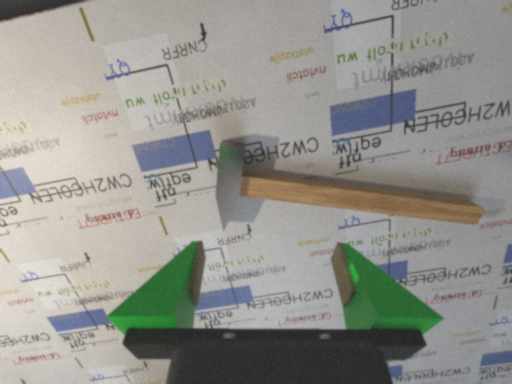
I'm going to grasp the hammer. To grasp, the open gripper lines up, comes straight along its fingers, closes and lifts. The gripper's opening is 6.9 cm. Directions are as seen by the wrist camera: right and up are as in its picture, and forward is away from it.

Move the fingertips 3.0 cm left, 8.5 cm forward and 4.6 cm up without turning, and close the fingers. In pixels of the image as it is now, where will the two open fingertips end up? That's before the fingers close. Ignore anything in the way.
[190, 173] and [269, 175]

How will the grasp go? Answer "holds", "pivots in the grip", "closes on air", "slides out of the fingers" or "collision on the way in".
closes on air
